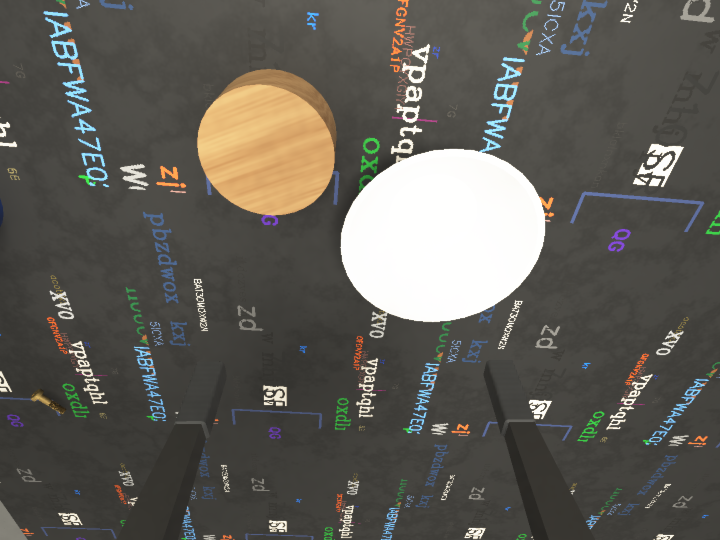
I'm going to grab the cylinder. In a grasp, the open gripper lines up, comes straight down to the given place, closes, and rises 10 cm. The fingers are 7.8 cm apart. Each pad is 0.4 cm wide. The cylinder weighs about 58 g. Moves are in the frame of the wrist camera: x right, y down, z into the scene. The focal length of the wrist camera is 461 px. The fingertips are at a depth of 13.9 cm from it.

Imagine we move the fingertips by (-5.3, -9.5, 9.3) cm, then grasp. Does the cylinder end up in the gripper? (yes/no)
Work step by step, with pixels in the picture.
Open fingertips: (173, 140) and (328, 140)
Their height above the table: 1.3 cm
Way in: a finger hits the cylinder at (334, 158).
Answer: no

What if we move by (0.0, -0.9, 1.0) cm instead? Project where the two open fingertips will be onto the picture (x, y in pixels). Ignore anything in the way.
(234, 334) and (476, 333)

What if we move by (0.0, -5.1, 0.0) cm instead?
(226, 199) and (484, 199)

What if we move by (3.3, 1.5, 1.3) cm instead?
(338, 405) and (574, 404)

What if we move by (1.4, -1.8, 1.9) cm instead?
(283, 304) and (510, 303)

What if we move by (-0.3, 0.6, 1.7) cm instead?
(231, 374) and (460, 373)

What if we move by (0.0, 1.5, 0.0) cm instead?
(226, 418) and (484, 416)

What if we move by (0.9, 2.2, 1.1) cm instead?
(264, 429) and (504, 428)
